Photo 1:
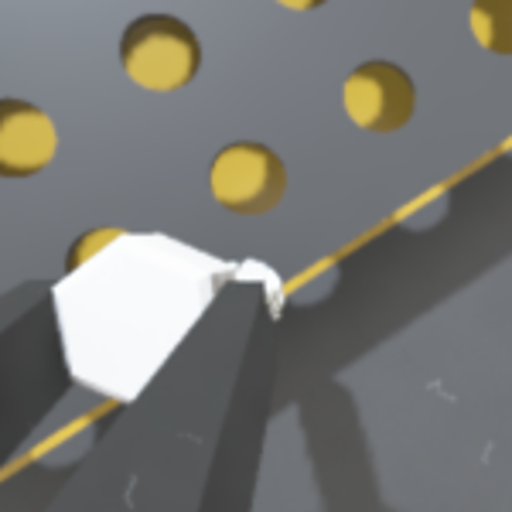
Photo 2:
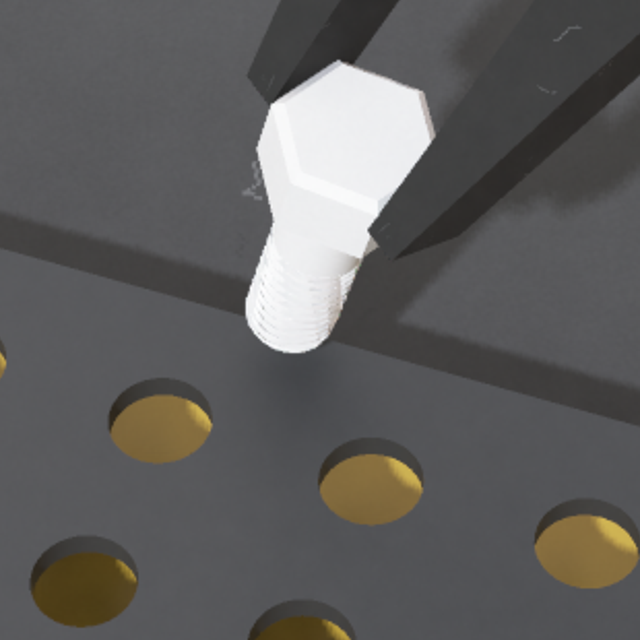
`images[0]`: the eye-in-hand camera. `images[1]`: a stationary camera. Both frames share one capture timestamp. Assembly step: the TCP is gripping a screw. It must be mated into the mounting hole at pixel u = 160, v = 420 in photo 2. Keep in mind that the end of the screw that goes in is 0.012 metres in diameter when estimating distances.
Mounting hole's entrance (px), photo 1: (248, 178)
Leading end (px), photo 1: (250, 295)
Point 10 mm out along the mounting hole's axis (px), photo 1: (244, 170)
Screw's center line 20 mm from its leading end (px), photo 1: (209, 306)
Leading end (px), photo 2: (289, 314)
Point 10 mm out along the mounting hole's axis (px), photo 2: (156, 373)
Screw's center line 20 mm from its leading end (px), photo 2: (319, 237)
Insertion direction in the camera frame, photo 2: [-0.01, 0.61, 0.79]
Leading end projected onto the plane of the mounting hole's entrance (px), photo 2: (290, 339)
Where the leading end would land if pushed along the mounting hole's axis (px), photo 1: (252, 295)
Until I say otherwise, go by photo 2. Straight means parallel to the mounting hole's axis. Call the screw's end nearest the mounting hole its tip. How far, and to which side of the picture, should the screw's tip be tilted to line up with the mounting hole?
11° to the right
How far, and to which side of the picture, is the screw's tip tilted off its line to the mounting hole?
11° to the left
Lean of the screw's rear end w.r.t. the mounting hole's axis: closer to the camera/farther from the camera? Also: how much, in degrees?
9 degrees closer
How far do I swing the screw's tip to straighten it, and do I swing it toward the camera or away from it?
9°, toward the camera
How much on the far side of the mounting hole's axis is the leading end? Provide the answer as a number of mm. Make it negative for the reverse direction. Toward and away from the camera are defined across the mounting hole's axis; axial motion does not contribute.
12
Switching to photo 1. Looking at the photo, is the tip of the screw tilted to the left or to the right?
To the right.
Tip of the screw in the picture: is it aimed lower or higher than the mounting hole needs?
higher
